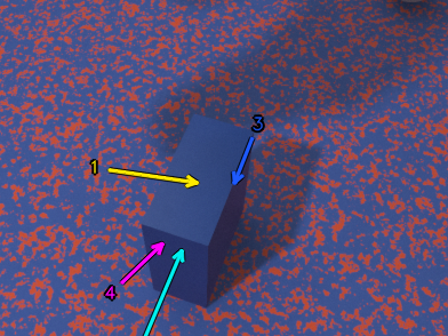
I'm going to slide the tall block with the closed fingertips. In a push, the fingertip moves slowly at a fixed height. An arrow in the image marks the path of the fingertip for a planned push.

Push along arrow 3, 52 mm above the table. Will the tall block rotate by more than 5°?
Yes.
